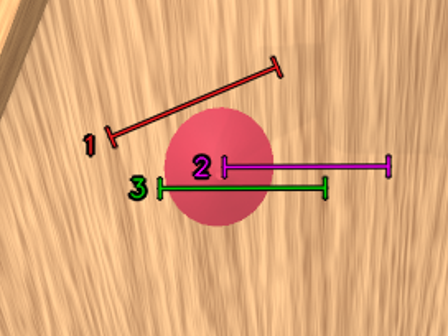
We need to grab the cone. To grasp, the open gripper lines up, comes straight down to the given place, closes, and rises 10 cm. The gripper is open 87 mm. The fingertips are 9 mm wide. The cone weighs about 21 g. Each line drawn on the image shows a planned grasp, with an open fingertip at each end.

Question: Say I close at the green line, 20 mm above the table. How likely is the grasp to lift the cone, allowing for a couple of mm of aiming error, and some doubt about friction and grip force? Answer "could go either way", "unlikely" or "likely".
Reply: unlikely
